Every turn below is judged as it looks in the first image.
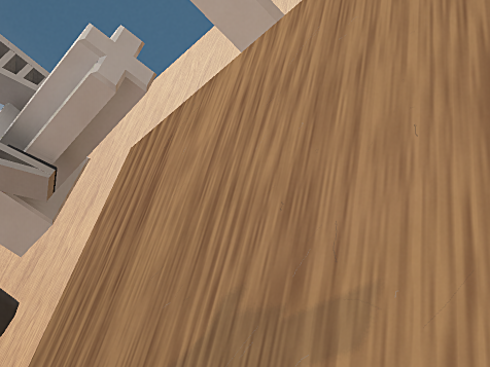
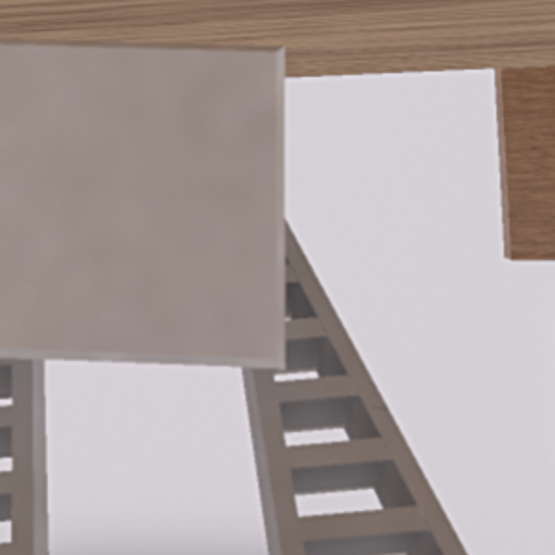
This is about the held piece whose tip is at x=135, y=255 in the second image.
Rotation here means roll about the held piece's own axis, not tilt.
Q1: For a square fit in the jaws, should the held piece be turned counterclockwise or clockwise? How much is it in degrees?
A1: 7° clockwise
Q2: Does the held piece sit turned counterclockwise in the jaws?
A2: yes
